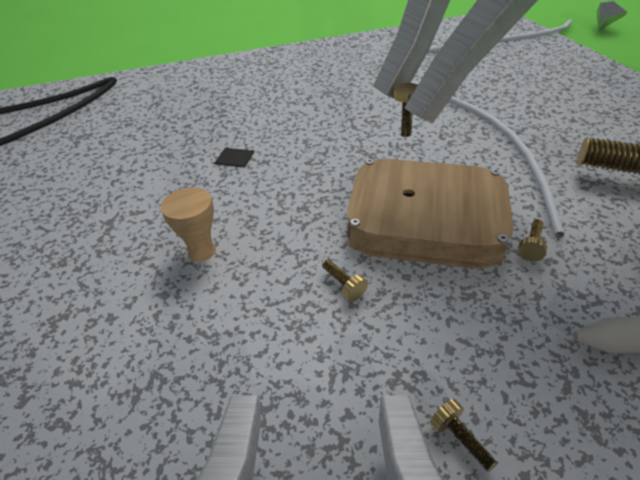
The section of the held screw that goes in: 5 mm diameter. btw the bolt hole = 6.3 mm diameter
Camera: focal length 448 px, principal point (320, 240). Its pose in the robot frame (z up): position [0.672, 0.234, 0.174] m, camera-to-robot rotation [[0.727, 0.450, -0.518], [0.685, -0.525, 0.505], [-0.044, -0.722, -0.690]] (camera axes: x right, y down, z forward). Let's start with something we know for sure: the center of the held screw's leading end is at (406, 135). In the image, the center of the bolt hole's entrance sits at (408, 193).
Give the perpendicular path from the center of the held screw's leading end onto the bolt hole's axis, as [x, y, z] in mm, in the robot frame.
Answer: [3.8, 1.8, 0.0]
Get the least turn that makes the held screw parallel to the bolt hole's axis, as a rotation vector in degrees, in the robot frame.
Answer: [1, 3, 0]
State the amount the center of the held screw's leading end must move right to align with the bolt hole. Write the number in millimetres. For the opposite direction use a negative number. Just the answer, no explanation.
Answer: 4.2
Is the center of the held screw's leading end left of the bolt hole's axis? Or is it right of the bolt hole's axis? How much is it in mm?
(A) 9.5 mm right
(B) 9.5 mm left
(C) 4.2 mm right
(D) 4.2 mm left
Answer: D
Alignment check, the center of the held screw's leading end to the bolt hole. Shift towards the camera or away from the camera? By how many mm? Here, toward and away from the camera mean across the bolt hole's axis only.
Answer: 0.4 mm towards
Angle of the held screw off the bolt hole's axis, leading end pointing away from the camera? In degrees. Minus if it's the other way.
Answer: -2.4
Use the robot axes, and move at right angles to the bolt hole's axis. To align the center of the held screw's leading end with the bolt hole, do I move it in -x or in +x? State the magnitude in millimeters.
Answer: 3.8 mm +x
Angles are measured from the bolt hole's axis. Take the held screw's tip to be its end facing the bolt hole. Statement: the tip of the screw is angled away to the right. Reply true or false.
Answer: true
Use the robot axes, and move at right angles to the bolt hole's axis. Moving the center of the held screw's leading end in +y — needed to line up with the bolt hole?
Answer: Yes
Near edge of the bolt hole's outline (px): (408, 197)
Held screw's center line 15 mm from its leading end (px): (407, 103)
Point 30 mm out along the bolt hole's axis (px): (414, 140)
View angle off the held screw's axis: 62.0°
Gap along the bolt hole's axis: 32.2 mm
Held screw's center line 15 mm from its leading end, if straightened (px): (409, 104)
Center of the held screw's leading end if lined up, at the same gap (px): (415, 136)
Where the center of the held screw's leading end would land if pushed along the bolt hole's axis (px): (400, 191)
